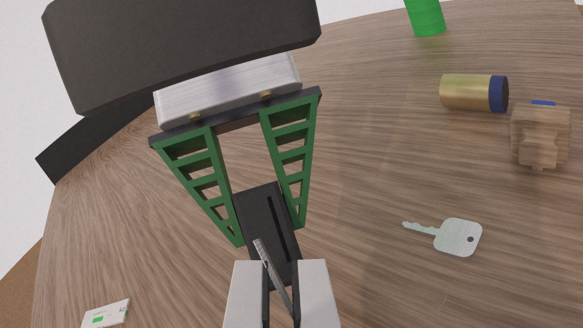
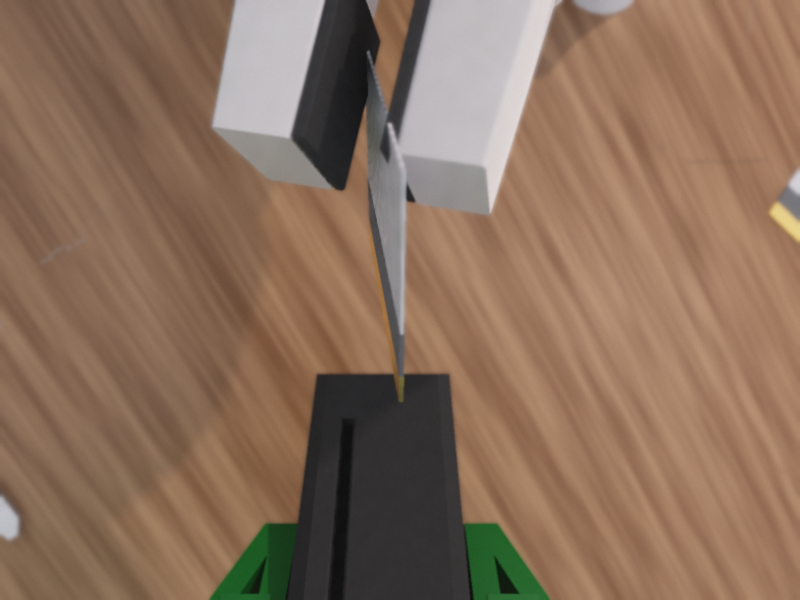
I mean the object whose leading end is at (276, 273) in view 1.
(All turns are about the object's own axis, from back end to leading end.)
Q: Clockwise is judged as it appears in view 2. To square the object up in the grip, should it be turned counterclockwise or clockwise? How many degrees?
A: clockwise, 25°
